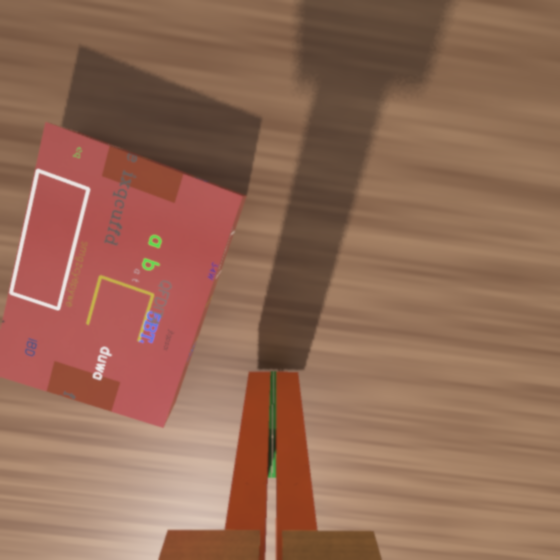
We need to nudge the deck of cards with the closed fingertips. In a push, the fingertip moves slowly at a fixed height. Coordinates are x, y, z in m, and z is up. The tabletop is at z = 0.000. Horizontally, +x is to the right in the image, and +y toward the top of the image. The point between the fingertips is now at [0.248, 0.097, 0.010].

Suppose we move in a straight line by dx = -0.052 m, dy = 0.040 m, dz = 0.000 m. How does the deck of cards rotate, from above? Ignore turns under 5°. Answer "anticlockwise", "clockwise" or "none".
none

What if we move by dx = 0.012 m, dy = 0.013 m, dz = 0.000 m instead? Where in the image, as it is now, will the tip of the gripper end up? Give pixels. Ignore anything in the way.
[303, 362]

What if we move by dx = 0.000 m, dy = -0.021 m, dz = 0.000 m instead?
[273, 437]

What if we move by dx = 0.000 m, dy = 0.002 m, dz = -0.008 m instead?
[273, 376]

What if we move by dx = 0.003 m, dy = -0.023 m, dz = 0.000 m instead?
[280, 440]

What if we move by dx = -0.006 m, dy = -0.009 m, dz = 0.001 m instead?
[257, 412]
